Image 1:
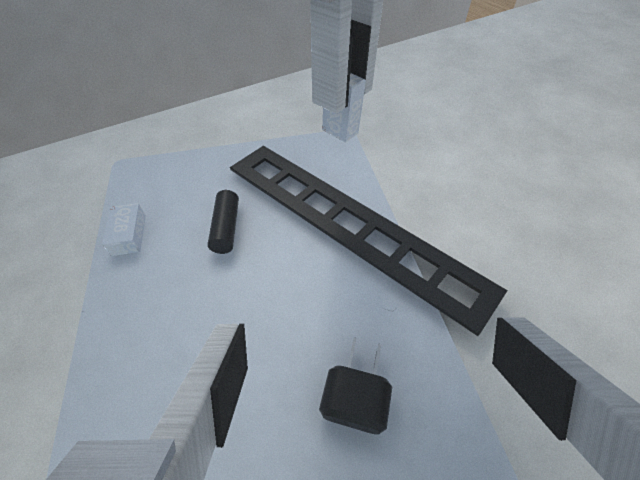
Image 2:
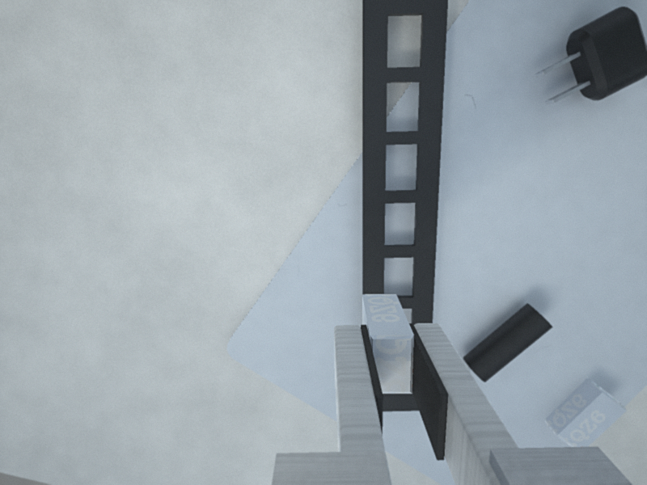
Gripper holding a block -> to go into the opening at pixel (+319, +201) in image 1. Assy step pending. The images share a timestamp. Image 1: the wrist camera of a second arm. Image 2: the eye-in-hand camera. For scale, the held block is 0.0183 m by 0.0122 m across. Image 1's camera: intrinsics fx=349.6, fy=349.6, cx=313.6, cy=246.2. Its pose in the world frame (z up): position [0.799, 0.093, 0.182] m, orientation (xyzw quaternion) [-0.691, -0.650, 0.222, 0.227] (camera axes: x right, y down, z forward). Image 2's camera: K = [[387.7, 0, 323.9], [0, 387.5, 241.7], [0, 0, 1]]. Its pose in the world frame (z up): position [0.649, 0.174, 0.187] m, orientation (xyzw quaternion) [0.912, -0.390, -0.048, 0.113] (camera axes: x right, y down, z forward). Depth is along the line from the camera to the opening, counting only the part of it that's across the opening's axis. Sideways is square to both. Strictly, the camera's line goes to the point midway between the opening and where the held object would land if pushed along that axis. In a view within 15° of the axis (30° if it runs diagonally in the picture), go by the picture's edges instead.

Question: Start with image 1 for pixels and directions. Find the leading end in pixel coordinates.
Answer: (339, 133)

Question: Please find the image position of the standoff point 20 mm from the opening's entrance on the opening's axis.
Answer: (319, 179)

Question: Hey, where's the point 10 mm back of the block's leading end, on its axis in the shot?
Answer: (341, 118)

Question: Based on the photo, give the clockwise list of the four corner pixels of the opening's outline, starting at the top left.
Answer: (301, 200), (315, 188), (337, 202), (324, 214)

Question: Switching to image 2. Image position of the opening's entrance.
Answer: (399, 278)

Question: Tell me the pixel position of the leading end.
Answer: (378, 316)

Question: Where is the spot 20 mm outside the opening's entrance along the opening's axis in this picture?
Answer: (407, 293)

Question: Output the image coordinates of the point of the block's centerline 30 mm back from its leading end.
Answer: (389, 358)

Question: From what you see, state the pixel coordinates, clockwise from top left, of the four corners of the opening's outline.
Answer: (384, 258), (414, 257), (413, 297), (383, 298)

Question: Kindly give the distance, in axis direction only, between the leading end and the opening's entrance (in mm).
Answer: 47 mm

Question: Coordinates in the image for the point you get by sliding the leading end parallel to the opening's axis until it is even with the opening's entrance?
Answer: (365, 275)

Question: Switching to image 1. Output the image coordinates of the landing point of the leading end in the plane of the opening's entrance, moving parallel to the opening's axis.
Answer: (336, 190)

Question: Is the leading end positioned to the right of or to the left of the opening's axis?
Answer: right

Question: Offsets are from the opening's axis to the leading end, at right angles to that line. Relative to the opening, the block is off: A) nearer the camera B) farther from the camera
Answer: B

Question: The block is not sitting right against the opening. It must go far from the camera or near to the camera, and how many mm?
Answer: Near to the camera, by 12 mm.

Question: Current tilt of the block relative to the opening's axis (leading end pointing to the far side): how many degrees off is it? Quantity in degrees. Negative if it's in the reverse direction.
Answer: 0

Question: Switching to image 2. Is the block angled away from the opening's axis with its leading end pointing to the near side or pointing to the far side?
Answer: far side

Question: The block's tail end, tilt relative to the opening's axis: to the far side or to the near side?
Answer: near side

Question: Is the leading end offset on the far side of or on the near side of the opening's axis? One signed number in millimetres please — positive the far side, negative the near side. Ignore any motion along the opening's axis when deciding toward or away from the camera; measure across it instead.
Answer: -8

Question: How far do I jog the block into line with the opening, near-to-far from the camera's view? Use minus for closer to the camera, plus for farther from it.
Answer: +8 mm
